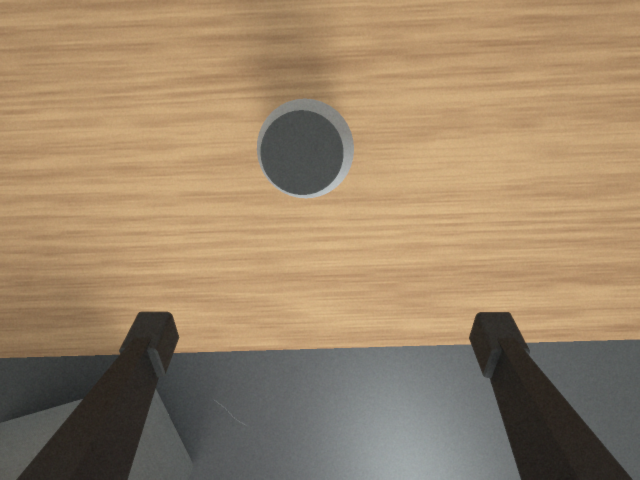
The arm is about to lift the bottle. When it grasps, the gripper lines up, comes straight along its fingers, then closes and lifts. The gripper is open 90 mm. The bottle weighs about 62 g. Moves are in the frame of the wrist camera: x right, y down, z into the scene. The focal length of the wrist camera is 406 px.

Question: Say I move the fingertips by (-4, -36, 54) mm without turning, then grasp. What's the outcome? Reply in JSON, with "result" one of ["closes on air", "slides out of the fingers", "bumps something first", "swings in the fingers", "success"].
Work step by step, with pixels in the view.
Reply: Open fingertips: (210, 217) and (415, 217)
Their height above the table: 51 mm
Way in: clear.
Between the pads: nothing. They close 6 mm to the side of it.
Answer: {"result": "closes on air"}

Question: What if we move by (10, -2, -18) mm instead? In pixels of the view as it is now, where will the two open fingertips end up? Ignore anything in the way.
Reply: (189, 333) and (534, 333)

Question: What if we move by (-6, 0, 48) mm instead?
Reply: (203, 301) and (415, 301)
